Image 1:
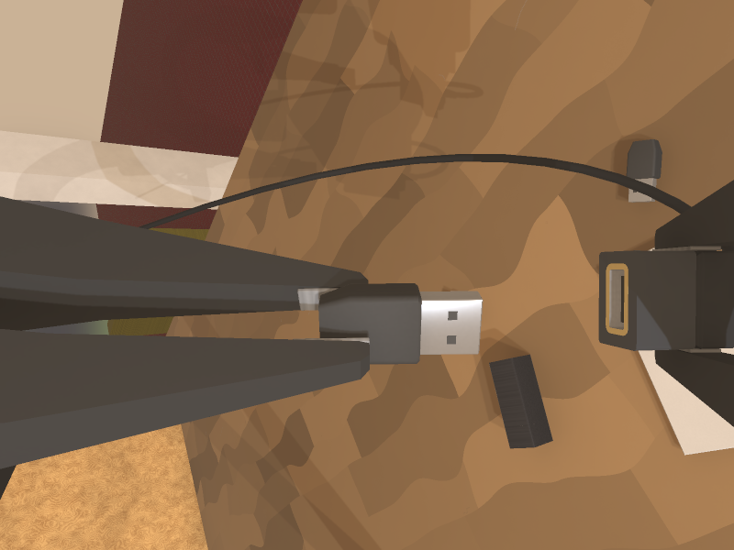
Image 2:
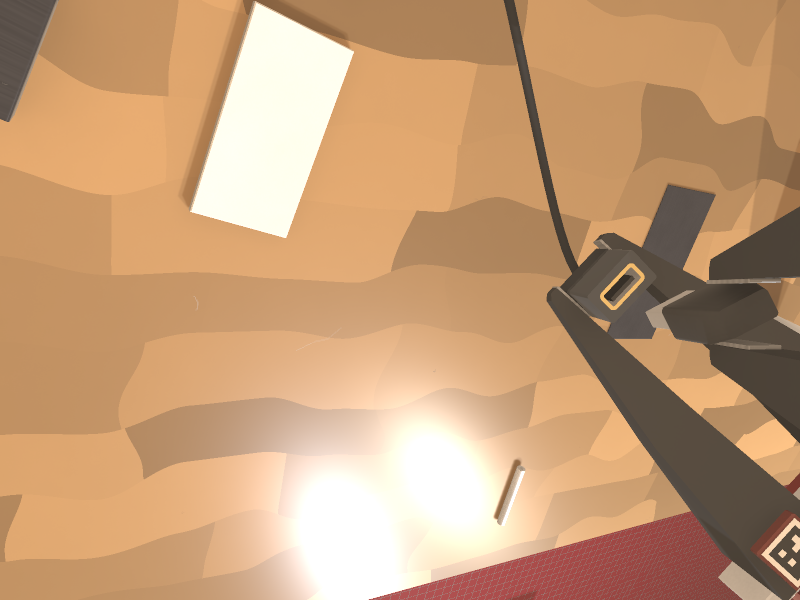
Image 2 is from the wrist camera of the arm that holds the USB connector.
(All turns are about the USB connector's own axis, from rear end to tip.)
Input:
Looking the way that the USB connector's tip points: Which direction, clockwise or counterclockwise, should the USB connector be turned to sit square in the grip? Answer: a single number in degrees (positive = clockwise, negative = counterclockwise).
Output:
27

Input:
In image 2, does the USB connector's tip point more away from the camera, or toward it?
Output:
Away

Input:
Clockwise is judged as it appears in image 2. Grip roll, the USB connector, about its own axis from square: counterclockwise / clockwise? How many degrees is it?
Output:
Counterclockwise, 27°
